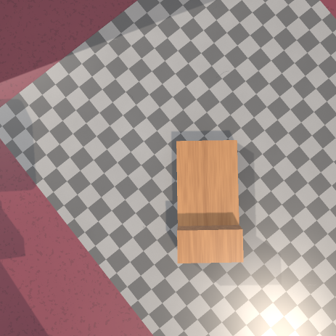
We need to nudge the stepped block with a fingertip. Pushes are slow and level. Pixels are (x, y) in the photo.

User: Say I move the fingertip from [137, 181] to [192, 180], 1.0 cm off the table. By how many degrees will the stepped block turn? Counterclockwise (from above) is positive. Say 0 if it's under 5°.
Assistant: -22
